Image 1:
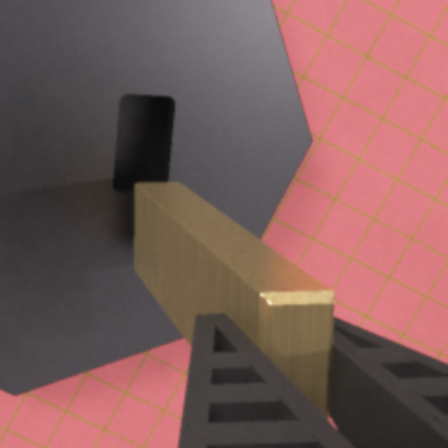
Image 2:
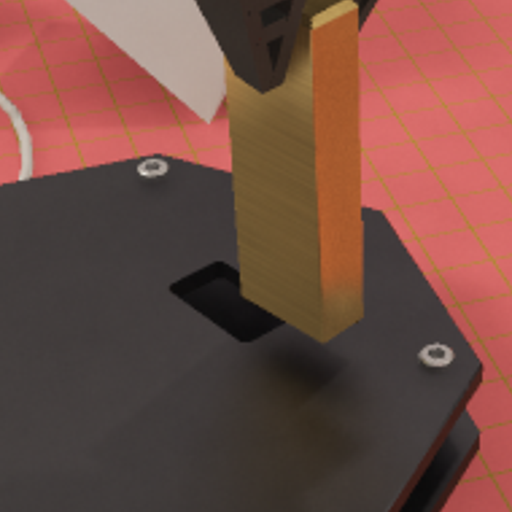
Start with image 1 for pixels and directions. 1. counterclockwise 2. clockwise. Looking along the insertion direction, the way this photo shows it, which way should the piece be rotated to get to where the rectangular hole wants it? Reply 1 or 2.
2
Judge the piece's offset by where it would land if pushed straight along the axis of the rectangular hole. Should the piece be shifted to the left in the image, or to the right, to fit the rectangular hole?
It should be shifted to the left.
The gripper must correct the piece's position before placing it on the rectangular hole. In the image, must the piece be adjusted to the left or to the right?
To the left
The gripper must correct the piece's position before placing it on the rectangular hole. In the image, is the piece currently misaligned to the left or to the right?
To the right
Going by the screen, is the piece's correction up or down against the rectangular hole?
The correction is up on the screen.
